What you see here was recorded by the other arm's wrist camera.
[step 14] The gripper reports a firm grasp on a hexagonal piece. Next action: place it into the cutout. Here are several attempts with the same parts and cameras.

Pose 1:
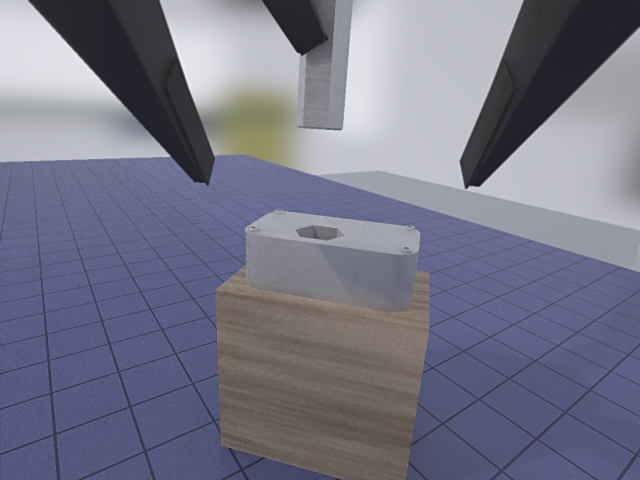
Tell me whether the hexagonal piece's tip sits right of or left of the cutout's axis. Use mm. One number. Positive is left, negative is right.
+3
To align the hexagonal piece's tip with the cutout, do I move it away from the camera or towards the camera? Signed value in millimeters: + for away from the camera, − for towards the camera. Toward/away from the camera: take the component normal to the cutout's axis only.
-1
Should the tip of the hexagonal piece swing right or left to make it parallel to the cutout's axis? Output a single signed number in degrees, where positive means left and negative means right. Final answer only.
-0.8
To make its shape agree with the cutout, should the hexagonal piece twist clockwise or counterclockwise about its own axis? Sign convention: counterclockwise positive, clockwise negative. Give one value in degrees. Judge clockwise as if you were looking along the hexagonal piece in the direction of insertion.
-3.1
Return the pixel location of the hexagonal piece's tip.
(319, 129)
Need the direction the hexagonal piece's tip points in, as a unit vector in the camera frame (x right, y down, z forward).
[-0.07, 0.96, 0.26]

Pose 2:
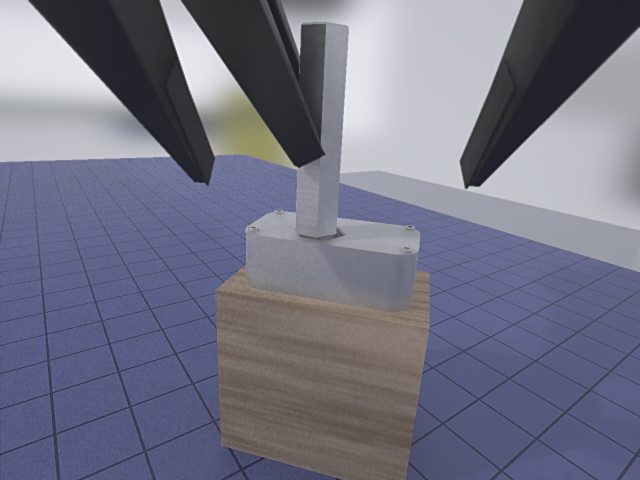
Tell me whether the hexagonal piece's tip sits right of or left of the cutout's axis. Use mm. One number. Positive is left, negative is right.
+2
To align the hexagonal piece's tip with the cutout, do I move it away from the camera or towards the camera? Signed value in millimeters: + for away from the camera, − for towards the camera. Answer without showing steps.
+6
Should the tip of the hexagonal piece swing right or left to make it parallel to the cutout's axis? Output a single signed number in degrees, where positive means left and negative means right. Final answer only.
+0.3
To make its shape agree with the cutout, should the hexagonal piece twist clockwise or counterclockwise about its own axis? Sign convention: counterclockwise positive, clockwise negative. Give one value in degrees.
+11.4
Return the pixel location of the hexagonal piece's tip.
(315, 231)
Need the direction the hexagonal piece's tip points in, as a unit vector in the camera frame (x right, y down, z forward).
[-0.05, 0.94, 0.32]

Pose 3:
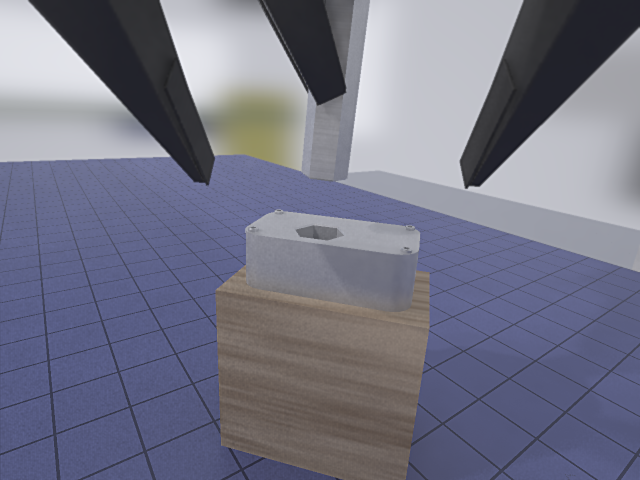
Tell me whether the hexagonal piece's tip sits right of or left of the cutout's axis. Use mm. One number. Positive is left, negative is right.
-1
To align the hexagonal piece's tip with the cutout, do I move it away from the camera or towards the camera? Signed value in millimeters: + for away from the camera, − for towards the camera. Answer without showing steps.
+2
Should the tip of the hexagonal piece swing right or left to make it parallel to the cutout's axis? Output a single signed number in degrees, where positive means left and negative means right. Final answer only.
-3.1
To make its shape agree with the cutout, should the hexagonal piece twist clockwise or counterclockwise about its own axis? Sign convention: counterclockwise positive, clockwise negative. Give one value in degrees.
-6.6
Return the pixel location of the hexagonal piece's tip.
(323, 176)
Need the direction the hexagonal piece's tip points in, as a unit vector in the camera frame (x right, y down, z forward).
[-0.11, 0.94, 0.32]

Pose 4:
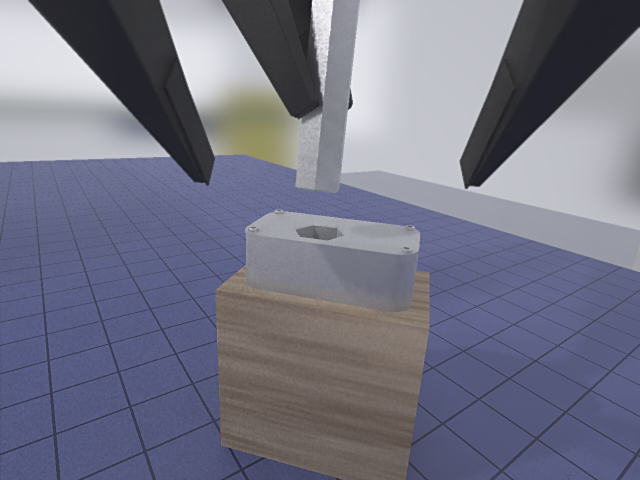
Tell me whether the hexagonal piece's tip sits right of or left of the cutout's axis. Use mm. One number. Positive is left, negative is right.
+2
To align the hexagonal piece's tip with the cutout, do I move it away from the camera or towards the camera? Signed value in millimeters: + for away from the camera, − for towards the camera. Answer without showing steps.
+7
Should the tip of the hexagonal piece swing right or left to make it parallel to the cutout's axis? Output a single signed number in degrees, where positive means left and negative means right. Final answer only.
-2.9
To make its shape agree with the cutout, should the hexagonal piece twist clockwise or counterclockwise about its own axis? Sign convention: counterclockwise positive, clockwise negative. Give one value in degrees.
+22.7
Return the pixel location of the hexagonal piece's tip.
(317, 190)
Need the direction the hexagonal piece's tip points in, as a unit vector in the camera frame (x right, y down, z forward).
[-0.10, 0.98, 0.16]

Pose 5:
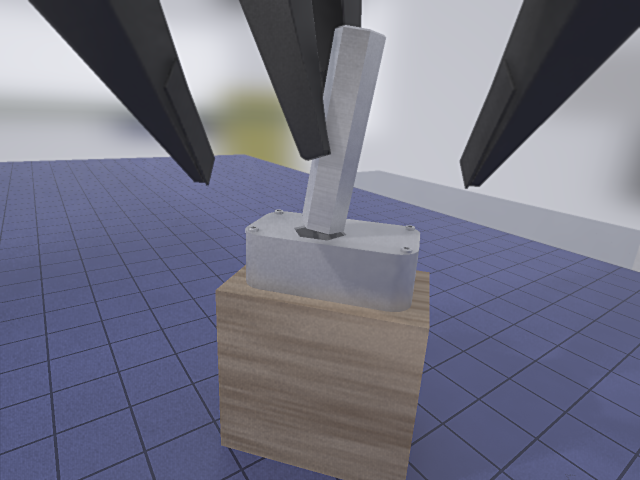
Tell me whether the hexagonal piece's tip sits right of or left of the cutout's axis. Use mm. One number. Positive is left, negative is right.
-1
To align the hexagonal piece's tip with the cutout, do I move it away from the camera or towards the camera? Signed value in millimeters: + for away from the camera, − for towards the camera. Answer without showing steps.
0
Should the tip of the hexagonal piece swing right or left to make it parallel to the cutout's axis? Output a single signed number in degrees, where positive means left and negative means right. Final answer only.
-7.6
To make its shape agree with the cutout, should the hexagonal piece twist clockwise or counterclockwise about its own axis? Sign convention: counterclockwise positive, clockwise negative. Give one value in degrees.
-1.2
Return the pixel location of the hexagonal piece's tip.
(322, 227)
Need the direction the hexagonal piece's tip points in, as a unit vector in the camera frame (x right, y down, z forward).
[-0.18, 0.92, 0.34]

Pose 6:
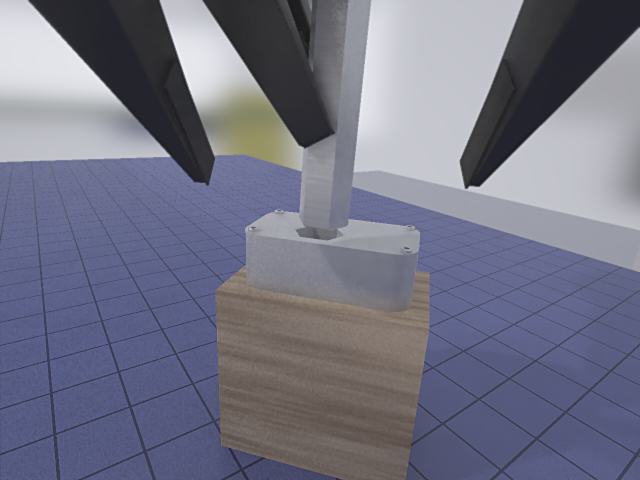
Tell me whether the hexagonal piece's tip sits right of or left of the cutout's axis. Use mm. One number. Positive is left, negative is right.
-1
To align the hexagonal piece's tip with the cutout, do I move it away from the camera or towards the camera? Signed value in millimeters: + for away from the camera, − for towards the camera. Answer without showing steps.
+25
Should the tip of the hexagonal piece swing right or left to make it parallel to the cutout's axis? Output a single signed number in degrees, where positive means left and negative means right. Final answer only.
-1.5
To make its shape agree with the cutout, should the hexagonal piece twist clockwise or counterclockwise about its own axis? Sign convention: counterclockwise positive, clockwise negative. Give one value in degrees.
+3.8
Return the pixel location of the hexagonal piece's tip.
(322, 222)
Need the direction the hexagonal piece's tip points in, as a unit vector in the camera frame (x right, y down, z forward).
[-0.08, 0.94, 0.32]

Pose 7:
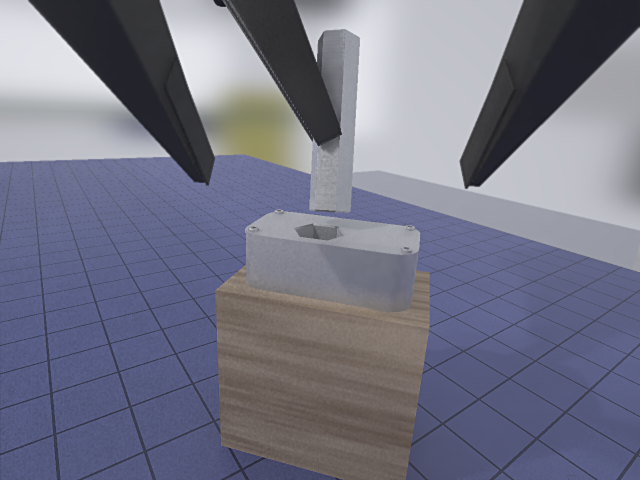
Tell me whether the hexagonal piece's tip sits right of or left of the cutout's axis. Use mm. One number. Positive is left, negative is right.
-4
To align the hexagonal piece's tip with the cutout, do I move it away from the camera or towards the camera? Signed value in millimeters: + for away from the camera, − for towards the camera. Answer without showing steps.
-11
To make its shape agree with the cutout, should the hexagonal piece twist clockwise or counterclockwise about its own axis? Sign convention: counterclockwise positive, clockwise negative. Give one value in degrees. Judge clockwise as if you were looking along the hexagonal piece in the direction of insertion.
+0.7
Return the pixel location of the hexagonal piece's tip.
(329, 212)
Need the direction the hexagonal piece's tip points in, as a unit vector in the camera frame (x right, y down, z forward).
[-0.05, 1.00, 0.05]

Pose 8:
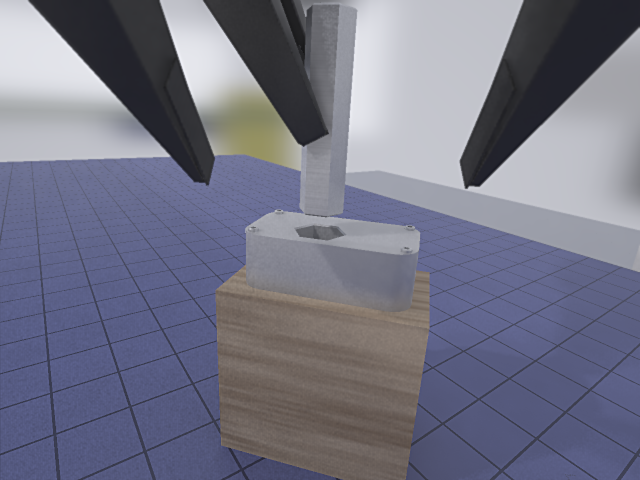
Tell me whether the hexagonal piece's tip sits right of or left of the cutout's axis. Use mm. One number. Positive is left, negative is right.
0
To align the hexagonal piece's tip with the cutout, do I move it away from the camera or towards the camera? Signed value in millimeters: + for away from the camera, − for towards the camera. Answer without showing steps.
0
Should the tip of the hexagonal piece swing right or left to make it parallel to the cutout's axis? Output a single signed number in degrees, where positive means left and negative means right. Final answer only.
0.0
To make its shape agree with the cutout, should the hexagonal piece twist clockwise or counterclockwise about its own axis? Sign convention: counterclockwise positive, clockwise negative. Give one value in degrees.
0.0
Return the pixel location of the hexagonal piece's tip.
(320, 211)
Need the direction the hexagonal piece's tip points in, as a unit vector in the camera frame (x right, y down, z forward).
[-0.05, 0.95, 0.31]
